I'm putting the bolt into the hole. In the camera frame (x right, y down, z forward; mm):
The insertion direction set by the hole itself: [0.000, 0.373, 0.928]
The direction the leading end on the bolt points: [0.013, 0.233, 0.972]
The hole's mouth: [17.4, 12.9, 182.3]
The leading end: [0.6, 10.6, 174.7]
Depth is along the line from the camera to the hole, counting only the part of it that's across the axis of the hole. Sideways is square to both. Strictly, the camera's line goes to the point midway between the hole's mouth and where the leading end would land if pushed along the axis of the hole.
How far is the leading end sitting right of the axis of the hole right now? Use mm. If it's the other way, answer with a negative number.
-16.4
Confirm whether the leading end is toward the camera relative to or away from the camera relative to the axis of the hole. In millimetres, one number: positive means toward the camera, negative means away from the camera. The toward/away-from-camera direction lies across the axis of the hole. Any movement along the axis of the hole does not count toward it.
3.4
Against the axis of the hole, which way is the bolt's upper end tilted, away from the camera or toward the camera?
toward
